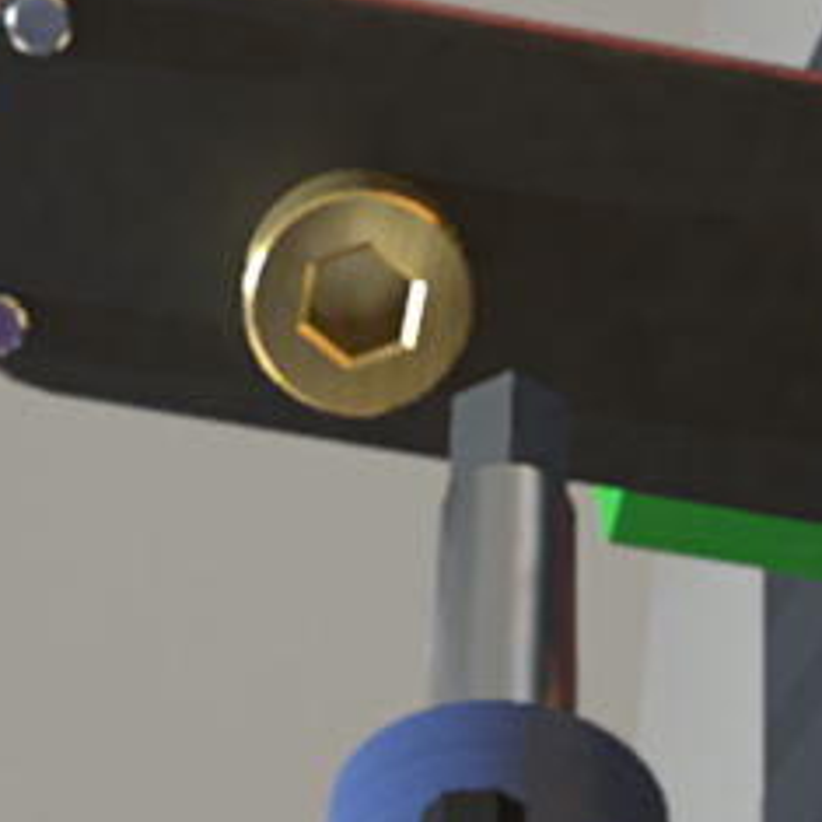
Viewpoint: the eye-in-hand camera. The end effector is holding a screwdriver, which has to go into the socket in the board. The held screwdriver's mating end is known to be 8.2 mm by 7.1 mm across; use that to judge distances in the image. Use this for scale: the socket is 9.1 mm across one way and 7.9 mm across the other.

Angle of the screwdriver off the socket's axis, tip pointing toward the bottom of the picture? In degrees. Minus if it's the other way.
-21.3
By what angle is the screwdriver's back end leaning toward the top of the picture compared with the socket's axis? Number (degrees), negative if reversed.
-21.3
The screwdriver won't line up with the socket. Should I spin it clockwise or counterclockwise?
Spin it 11.1° clockwise.
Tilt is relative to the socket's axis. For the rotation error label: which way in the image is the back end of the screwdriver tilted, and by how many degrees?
Left, 5.7°
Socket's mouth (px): [360, 305]
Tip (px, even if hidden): [510, 420]
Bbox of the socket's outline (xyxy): [306, 250, 414, 359]
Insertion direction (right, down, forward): [-0.01, -0.26, 0.97]
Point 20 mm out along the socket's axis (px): [370, 364]
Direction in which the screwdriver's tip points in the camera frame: [0.09, -0.59, 0.80]
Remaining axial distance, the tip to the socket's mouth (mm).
Hard to tell from nearly end-on: probably 23 to 42 mm. A side view would help.
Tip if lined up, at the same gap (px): [380, 424]
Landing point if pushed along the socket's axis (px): [465, 301]
